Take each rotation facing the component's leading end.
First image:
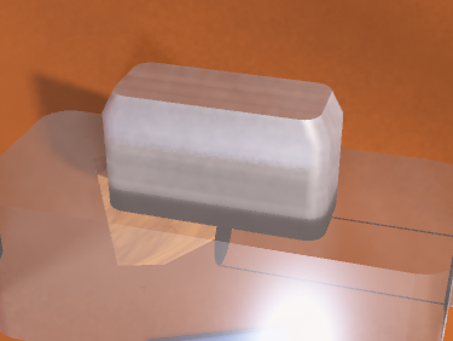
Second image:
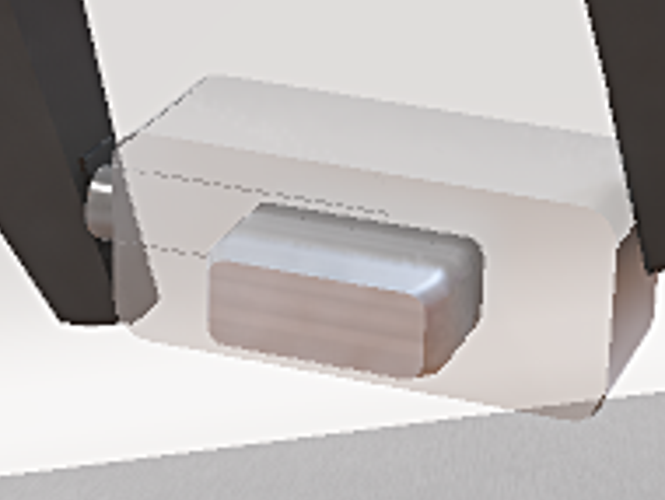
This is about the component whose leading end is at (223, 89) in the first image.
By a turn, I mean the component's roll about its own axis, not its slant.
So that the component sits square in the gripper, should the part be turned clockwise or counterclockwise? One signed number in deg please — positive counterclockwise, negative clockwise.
16
